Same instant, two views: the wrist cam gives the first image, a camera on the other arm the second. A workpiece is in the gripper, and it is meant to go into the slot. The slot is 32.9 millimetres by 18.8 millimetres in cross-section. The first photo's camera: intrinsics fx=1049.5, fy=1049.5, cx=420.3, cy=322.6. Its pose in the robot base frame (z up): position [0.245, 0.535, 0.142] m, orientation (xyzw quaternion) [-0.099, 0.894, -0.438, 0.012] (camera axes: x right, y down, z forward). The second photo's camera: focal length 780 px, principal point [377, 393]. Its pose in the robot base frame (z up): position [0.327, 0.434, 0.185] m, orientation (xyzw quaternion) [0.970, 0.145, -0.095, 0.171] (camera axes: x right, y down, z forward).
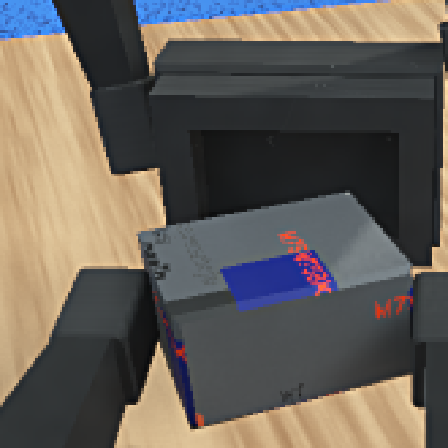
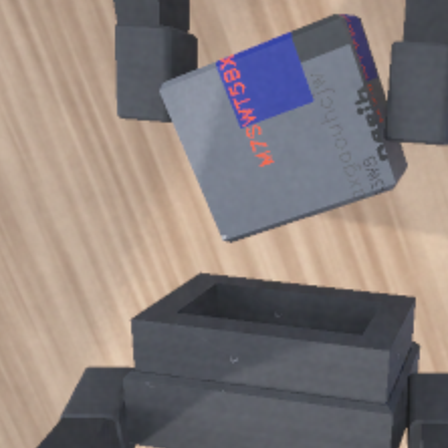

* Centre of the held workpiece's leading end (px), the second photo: [319, 207]
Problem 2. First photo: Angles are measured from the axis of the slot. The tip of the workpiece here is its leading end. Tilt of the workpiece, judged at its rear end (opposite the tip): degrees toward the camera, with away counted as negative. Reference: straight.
9°
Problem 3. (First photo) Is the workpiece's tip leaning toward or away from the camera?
It's leaning away from the camera.
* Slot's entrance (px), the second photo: [283, 307]
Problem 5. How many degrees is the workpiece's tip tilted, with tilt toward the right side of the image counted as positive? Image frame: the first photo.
-21°
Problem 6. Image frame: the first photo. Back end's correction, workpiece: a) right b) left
b
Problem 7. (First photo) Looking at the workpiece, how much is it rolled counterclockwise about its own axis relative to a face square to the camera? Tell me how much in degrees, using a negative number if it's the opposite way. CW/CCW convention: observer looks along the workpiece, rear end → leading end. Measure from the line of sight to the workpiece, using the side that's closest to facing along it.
-20
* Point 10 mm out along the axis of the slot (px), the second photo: [284, 253]
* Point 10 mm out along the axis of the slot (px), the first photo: [290, 213]
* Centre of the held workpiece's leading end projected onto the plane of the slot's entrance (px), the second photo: [316, 303]
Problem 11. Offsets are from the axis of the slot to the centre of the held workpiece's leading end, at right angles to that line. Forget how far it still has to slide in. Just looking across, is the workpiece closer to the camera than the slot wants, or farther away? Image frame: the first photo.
farther away
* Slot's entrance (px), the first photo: [296, 185]
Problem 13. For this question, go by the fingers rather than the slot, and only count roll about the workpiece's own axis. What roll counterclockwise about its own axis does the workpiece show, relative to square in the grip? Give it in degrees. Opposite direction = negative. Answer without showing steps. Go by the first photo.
3
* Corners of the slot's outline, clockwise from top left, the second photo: [176, 312], [216, 283], [382, 302], [362, 335]
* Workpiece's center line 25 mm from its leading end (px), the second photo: [265, 61]
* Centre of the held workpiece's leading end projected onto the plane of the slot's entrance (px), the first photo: [267, 208]
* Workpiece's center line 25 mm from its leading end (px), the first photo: [298, 342]
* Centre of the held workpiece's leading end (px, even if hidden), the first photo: [251, 261]
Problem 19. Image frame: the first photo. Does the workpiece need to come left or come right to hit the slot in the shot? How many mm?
Right, 3.7 mm
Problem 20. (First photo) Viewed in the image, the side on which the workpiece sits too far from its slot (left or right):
Left
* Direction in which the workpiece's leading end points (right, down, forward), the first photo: [-0.38, -0.47, 0.80]
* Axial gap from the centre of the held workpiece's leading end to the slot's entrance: 17.8 mm
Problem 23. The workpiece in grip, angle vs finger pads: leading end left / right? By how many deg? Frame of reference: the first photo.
Left, 22°
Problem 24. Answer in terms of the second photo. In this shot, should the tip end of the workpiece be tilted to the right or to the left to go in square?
It should be tilted to the left.
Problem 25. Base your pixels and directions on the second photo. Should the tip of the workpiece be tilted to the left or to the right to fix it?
The tip should be tilted to the left.
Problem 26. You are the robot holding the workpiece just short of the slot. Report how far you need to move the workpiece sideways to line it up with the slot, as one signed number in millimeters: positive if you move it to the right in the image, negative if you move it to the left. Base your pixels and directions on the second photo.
-6.0 mm
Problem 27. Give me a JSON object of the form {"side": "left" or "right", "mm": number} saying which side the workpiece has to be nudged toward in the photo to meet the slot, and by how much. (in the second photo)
{"side": "left", "mm": 6.0}
